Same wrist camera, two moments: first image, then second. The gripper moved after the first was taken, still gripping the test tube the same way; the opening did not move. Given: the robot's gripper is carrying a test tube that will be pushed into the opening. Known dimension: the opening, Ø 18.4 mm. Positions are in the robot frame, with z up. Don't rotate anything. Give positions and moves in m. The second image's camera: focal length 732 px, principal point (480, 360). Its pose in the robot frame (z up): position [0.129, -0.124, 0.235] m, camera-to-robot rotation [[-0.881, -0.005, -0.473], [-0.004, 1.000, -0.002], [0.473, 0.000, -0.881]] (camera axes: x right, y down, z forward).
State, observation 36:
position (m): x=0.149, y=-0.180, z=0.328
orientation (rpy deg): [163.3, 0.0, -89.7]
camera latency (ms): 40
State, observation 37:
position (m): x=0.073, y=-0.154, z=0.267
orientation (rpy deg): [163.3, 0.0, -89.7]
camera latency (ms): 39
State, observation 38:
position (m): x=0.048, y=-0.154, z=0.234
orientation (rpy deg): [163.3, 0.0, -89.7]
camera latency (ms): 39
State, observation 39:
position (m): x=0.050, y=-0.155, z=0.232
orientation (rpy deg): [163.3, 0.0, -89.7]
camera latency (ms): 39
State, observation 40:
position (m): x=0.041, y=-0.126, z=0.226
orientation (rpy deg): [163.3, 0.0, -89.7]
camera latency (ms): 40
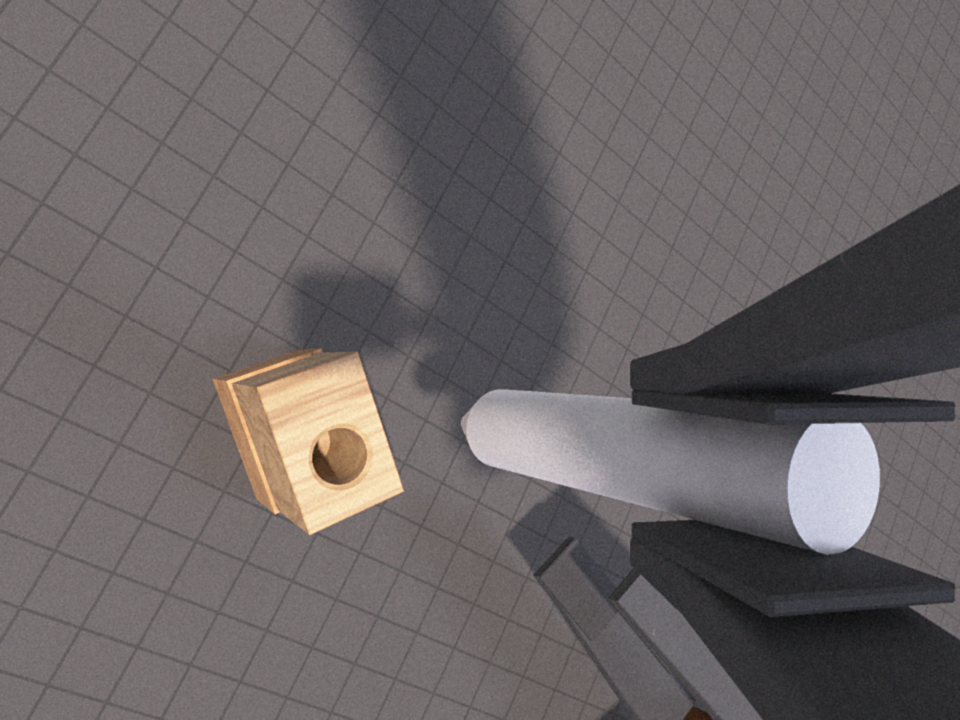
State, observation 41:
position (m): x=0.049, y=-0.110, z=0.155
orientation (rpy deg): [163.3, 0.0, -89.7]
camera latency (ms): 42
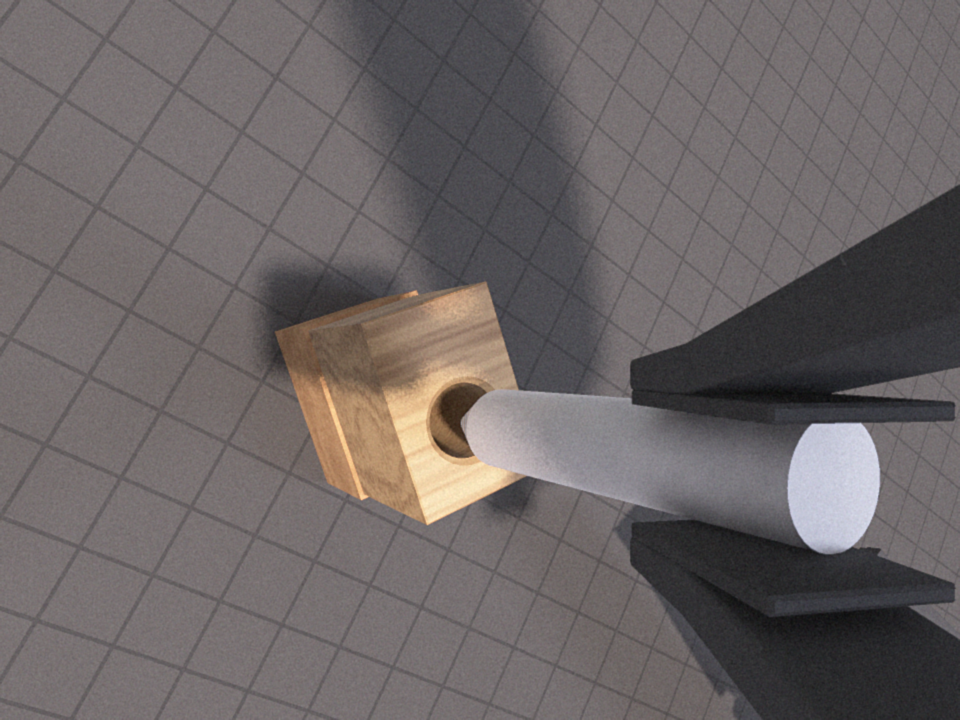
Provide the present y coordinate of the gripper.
-0.110
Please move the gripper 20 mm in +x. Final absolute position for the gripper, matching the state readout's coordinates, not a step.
x=0.069, y=-0.110, z=0.155
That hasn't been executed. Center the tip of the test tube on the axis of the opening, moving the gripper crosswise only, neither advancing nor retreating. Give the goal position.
x=0.049, y=-0.110, z=0.155
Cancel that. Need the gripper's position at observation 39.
x=0.050, y=-0.155, z=0.232
